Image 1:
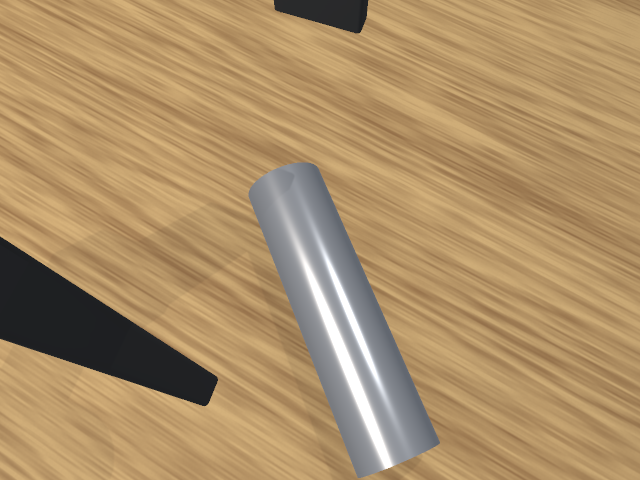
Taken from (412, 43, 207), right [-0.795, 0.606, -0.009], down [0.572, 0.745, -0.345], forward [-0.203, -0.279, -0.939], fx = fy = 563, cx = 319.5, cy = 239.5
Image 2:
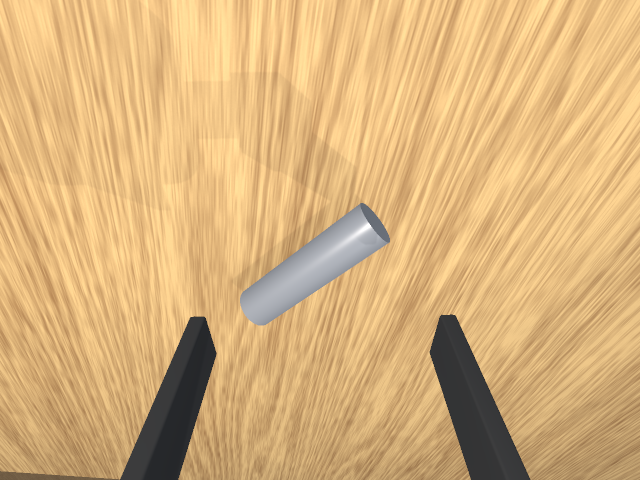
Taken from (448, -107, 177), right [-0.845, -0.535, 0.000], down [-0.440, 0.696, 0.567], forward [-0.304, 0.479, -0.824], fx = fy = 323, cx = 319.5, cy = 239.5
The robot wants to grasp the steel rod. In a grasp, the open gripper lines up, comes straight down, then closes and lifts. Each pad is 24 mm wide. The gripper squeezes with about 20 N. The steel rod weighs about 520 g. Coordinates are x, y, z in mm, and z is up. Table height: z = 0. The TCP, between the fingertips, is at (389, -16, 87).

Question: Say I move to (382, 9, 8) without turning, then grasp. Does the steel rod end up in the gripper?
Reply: Yes

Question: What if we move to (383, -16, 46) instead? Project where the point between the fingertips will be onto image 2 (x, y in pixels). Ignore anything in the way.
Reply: (332, 274)

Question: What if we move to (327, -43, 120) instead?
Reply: (515, 426)

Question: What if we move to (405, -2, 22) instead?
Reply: (287, 247)

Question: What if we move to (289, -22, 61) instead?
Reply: (477, 352)
